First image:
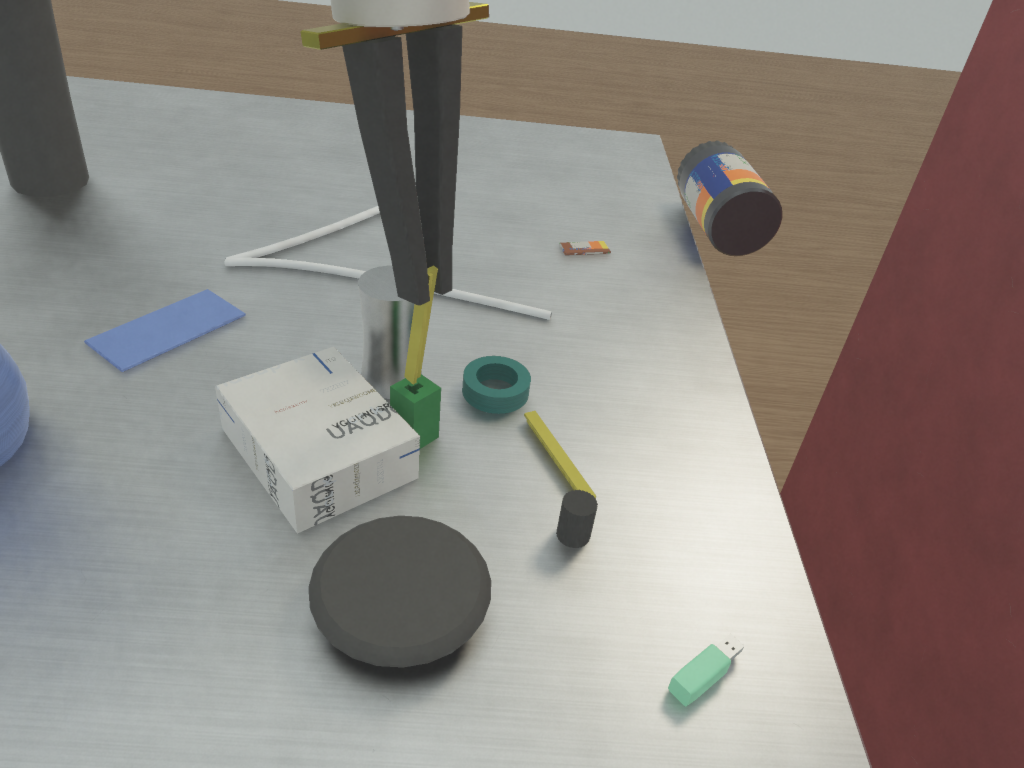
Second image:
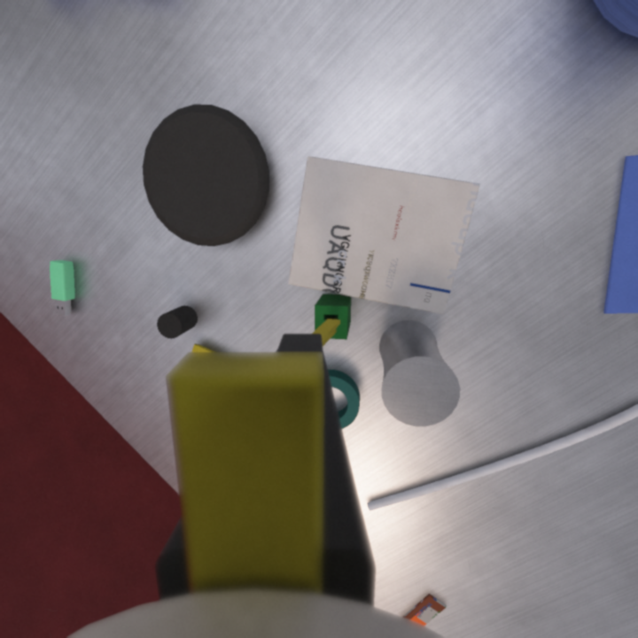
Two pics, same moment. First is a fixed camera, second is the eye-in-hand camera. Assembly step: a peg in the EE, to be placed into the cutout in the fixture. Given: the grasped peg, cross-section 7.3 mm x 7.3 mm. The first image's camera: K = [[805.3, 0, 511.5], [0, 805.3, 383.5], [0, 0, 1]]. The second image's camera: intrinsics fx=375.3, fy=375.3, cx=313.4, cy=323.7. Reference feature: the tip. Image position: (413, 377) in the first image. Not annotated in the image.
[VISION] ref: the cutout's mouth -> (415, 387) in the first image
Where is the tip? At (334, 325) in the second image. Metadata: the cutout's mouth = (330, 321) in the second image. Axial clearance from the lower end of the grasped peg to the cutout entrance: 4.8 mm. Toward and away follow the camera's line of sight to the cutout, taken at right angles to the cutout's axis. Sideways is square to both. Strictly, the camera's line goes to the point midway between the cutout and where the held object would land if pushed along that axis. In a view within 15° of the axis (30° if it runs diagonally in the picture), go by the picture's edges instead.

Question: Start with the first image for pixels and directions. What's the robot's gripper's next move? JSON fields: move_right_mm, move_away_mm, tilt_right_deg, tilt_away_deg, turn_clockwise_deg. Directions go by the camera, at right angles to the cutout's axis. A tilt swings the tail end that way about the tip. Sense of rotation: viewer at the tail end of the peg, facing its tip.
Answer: {"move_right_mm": 0.9, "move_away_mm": -2.4, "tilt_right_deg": -5, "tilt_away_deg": 7, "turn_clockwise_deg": 0}
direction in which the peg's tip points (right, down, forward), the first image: [-0.19, 0.70, 0.69]
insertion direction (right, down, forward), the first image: [-0.09, 0.78, 0.62]
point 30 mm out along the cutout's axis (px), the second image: (324, 336)
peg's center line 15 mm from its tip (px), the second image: (327, 332)
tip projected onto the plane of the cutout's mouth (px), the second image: (334, 323)
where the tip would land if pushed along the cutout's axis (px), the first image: (413, 384)
